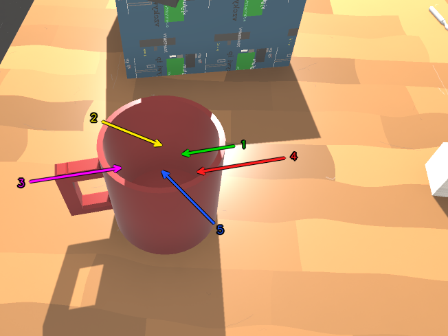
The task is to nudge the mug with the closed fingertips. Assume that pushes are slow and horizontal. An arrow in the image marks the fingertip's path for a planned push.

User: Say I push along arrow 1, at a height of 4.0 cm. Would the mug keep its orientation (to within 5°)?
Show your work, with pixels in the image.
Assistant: The push goes from (234, 146) to (183, 154).
In the image, it goes mostly left.
The center of mass is at (155, 184). Projected to the push's height, it's at (154, 177).
The push's line passes above the center of mass.
Pushing left, above the center of mass, turns it counterclockwise.
Answer: No
